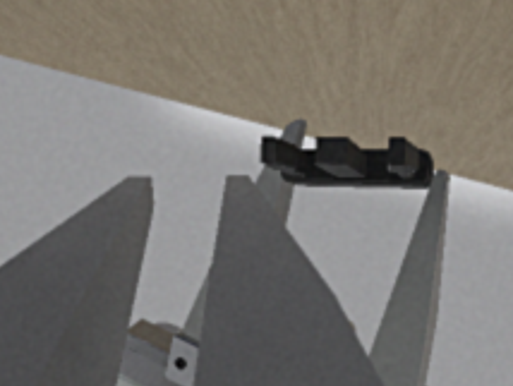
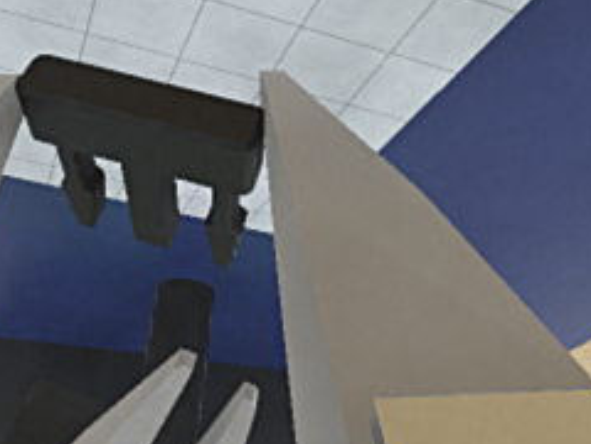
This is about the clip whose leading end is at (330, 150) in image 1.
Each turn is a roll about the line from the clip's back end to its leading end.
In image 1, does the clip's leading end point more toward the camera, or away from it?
Toward
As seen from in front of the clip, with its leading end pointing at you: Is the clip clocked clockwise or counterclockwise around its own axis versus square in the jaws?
Counterclockwise
